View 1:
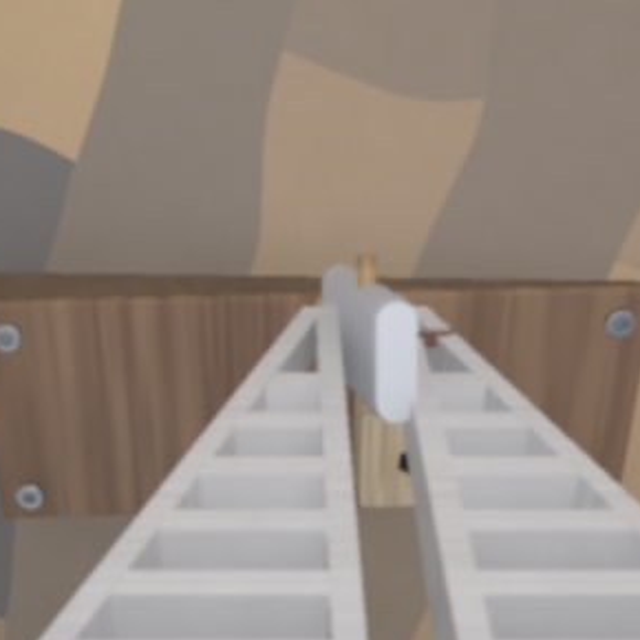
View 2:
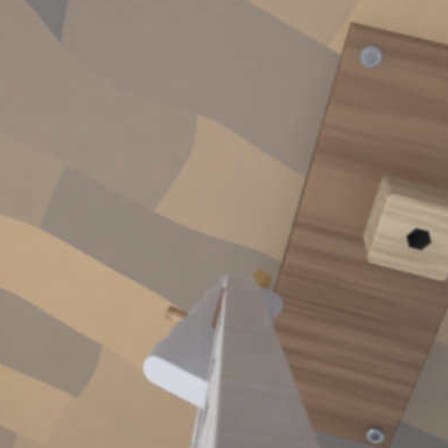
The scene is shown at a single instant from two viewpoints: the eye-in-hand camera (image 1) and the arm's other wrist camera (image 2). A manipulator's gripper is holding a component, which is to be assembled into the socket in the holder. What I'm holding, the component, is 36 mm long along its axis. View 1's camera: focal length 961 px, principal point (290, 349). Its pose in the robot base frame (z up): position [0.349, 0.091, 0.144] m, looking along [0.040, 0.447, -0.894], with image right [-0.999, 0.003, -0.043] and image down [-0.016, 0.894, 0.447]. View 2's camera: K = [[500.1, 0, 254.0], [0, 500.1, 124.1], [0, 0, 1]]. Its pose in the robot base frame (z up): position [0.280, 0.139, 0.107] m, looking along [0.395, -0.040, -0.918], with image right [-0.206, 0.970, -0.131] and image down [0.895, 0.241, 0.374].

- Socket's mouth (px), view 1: (414, 461)
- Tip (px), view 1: (330, 308)
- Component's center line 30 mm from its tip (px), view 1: (383, 352)
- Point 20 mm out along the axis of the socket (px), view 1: (437, 541)
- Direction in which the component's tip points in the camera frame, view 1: [-0.15, -0.20, 0.97]
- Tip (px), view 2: (261, 279)
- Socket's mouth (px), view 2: (418, 239)
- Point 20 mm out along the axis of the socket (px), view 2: (442, 298)
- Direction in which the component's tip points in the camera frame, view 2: [0.33, -0.12, 0.93]
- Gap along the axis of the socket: 6.9 mm
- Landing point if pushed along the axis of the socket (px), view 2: (264, 260)
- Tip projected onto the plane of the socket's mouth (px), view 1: (326, 288)
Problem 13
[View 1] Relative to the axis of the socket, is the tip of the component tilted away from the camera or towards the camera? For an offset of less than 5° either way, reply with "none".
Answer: Away
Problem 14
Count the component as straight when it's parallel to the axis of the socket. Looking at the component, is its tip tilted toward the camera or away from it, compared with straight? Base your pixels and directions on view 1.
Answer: away
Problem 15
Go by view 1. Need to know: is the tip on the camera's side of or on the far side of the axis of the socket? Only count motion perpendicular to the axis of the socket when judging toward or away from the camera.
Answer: Camera's side
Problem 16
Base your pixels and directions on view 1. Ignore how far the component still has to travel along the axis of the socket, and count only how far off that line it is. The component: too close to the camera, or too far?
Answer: Too close
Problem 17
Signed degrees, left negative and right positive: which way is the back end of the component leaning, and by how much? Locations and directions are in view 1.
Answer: +9°
